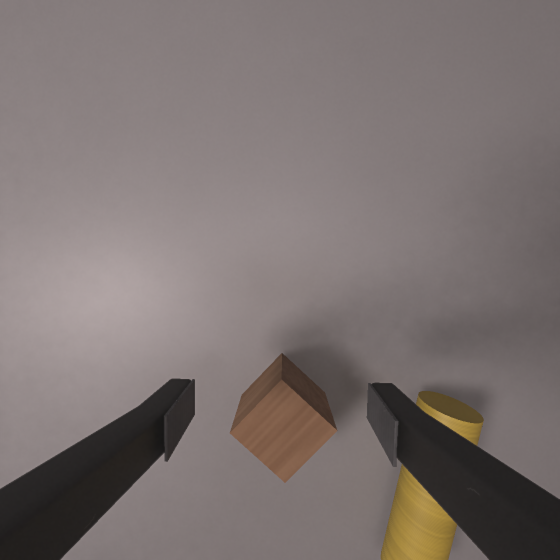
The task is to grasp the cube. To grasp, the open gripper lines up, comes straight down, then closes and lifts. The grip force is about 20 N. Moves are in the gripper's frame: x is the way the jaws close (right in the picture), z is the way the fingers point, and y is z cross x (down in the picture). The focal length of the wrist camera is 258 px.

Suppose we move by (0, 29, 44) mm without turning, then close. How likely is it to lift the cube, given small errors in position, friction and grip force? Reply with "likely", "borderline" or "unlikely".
likely

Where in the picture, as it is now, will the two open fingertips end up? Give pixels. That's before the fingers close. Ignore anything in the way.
(221, 407) and (339, 409)

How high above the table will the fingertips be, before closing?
7 mm
